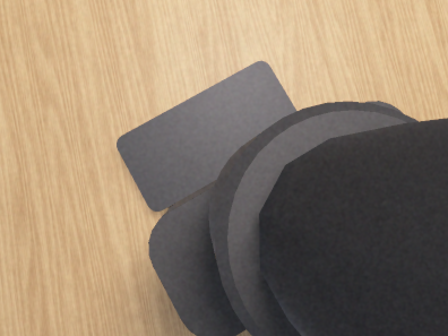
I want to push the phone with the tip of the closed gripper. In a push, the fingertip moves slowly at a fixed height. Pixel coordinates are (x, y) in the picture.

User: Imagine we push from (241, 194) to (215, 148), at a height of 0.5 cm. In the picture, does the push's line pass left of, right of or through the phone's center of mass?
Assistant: Through it

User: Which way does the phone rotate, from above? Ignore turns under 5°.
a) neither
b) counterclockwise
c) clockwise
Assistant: a
